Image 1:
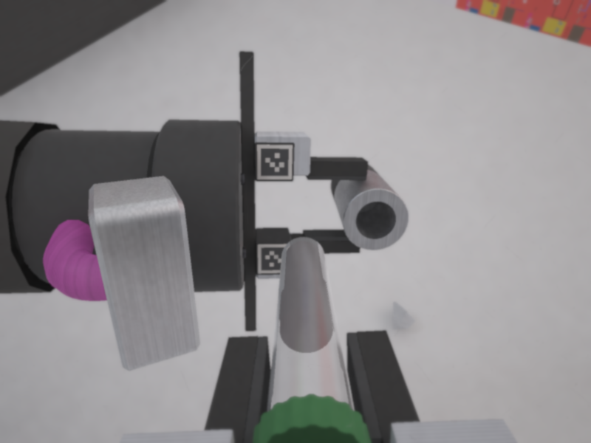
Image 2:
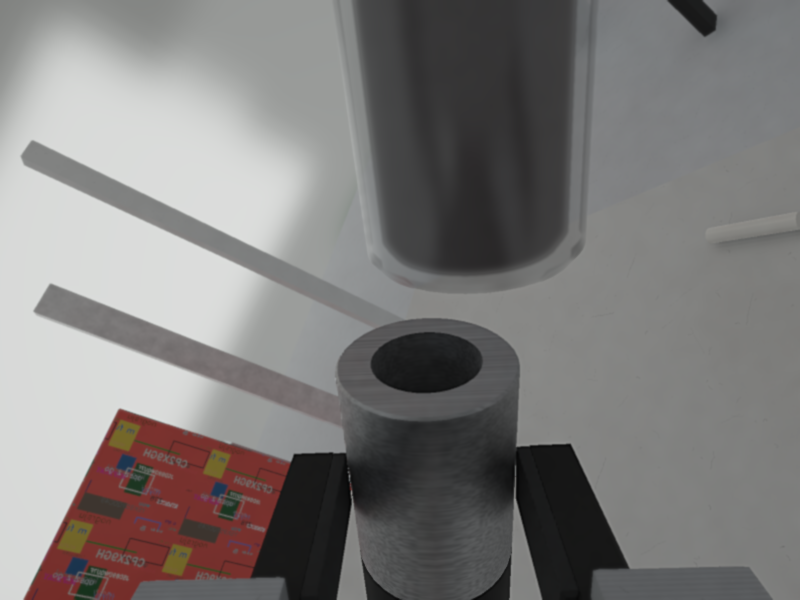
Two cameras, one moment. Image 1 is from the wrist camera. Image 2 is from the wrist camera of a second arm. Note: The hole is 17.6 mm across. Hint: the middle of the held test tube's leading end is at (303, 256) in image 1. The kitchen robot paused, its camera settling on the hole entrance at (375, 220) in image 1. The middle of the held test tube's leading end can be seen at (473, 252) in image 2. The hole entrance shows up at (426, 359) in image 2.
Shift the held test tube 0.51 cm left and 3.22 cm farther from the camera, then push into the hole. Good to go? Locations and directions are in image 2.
Not yet. Tilt the held test tube's tail end 2° right, pivoting on its tip. Then make that move, and push it straight in.
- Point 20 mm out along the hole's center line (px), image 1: (386, 238)
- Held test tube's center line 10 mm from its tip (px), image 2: (467, 111)
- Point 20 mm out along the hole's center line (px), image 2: (420, 239)
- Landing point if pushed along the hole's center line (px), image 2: (474, 533)
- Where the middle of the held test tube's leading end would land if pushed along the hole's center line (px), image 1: (301, 227)

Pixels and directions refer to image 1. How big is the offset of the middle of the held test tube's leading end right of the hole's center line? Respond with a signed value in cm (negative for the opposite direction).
-3.18

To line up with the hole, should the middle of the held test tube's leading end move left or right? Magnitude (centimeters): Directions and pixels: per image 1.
Right, 3.18 cm
